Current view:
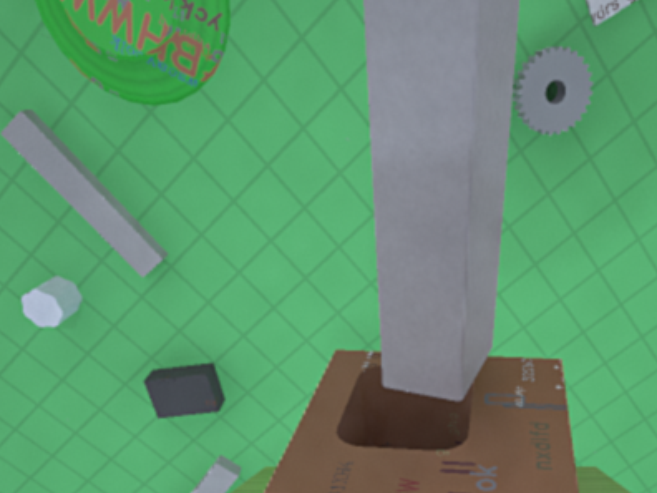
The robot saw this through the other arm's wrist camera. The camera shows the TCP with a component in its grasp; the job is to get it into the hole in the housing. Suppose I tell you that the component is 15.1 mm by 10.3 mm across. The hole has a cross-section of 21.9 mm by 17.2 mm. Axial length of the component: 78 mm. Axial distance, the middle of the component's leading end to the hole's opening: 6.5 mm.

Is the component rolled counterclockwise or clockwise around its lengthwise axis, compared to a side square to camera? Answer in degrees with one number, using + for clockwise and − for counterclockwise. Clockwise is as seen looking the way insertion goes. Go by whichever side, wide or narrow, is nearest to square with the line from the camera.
18
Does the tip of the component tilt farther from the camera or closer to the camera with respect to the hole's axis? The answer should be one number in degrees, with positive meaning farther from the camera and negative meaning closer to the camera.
2
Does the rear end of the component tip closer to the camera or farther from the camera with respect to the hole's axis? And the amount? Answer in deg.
2 degrees closer
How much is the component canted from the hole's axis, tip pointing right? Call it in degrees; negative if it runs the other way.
-1
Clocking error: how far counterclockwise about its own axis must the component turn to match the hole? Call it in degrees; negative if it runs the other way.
13
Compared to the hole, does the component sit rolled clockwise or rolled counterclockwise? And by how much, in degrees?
13 degrees clockwise
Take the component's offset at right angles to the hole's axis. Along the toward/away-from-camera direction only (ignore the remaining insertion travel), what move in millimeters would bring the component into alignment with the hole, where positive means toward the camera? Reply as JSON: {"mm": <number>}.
{"mm": -1}
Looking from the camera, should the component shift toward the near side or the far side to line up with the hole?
Far side
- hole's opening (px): (409, 403)
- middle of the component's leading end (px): (440, 364)
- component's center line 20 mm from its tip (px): (443, 201)
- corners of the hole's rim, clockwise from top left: (363, 364), (475, 368), (466, 452), (329, 445)
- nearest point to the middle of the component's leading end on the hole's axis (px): (407, 360)
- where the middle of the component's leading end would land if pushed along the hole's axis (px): (440, 408)
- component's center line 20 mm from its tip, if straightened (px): (440, 199)
